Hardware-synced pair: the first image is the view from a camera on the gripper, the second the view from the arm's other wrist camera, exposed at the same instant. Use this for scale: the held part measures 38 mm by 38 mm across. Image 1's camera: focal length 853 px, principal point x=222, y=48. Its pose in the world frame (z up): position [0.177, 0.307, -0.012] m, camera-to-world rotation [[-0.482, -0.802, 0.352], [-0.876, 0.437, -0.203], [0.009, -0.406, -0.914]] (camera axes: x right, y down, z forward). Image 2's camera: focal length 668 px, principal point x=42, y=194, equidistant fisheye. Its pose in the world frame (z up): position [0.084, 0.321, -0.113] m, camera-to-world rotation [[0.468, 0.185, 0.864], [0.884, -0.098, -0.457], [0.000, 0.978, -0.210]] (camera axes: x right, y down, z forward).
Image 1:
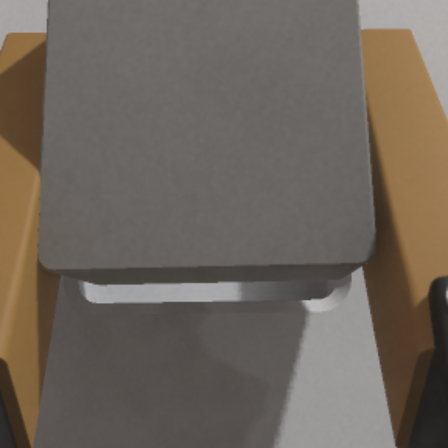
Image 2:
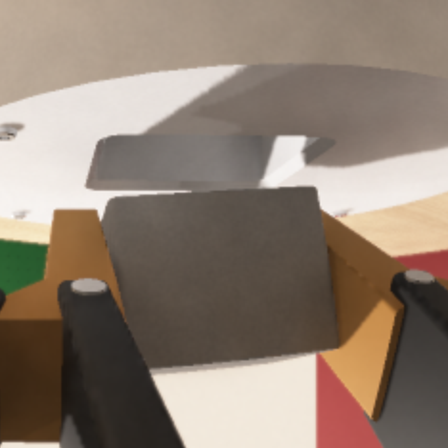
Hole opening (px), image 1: x=206, y=171
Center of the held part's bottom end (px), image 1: x=215, y=150
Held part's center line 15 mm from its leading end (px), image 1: x=209, y=128
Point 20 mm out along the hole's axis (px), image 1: x=205, y=131
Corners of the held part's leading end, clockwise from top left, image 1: x=92, y=34, x=335, y=26, x=352, y=279, x=84, y=285
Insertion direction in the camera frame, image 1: [-0.01, 0.41, 0.91]
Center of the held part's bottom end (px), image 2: x=195, y=220
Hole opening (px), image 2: x=199, y=167
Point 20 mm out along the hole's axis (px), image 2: x=204, y=267
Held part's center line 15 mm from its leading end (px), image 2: x=203, y=295
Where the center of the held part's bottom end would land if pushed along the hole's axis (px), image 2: x=192, y=167
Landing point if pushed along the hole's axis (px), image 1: x=215, y=170

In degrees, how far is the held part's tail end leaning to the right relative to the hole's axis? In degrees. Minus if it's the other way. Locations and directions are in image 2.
4

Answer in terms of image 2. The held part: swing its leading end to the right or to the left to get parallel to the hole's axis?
Right

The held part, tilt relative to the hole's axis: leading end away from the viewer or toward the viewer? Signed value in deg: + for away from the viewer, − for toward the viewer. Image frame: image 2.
5

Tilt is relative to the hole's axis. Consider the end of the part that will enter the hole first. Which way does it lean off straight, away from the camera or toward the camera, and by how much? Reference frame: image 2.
Away from the camera, 5°

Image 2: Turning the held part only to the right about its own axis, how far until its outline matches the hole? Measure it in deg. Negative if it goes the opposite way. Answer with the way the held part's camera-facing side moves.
0

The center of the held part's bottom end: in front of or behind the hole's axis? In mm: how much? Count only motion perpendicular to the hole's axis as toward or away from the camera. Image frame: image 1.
0.1 mm behind

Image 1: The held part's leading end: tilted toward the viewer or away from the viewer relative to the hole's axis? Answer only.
Away
